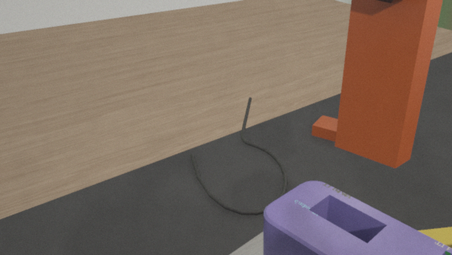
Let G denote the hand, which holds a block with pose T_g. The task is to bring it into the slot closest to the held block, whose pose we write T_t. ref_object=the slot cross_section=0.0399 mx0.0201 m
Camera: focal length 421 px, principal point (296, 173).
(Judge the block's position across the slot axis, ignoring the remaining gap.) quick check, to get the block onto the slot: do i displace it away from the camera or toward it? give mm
toward the camera, 2.6 mm
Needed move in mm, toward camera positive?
2.6 mm
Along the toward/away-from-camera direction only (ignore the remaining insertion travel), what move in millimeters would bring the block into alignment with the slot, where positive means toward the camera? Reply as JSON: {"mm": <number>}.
{"mm": 2.6}
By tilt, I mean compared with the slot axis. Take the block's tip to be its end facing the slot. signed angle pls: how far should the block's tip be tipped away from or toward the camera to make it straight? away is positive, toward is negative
+7°
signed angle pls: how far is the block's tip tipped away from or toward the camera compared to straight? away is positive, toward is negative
-7°
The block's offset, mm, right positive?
7.2 mm
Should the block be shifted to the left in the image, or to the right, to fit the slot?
It should be shifted to the left.
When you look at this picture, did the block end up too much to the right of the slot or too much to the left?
right
